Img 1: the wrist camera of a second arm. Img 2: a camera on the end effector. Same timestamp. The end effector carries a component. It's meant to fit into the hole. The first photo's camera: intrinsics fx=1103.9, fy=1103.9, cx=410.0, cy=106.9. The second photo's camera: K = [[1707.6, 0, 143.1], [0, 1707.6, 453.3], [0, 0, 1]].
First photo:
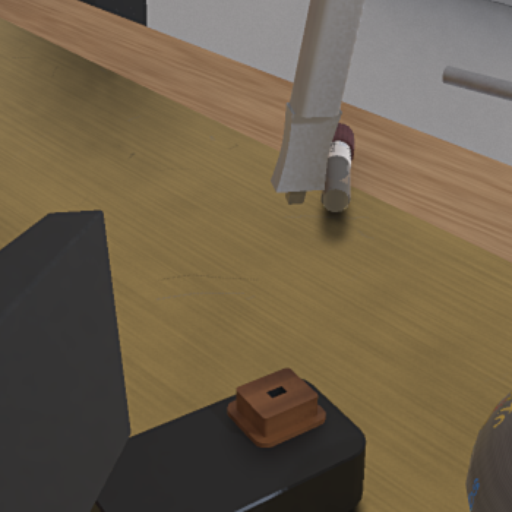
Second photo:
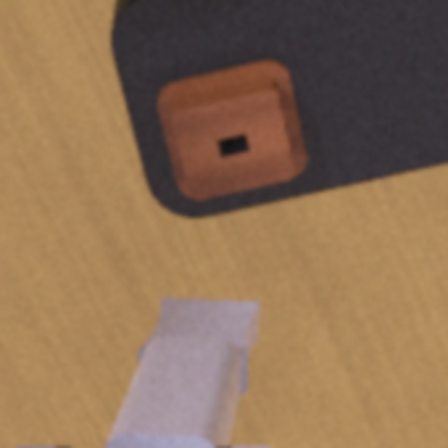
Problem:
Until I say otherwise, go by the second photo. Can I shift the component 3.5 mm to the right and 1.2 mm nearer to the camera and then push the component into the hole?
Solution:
Not yet. Tilt the component's rear end 5° to the right and 10° further from the camera, pivoting on its tip. Roll it 14° anticlockwise, as seen from its rear end. Then make that move, and push it straight in.
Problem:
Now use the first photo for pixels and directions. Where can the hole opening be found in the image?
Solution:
x=276, y=392
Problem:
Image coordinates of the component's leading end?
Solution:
x=294, y=201
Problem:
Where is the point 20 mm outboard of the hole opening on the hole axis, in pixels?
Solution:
x=278, y=321
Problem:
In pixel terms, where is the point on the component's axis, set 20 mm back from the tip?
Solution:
x=310, y=126
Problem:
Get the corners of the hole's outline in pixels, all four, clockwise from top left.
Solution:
x=266, y=392, x=281, y=386, x=287, y=392, x=272, y=398
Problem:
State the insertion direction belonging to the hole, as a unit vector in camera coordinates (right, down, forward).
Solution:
[-0.07, 0.92, 0.40]
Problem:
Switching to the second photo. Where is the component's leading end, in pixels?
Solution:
x=212, y=307
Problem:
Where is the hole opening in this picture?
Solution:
x=233, y=145
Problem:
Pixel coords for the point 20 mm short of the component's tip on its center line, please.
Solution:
x=197, y=358
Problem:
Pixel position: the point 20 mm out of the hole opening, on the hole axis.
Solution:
x=236, y=199
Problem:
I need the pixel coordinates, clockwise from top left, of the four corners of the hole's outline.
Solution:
x=216, y=140, x=246, y=133, x=250, y=151, x=220, y=158
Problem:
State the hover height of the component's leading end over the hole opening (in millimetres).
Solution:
50.1 mm
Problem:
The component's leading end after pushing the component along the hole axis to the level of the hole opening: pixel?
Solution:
x=208, y=154
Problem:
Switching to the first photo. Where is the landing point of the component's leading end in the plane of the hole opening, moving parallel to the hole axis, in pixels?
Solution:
x=288, y=385
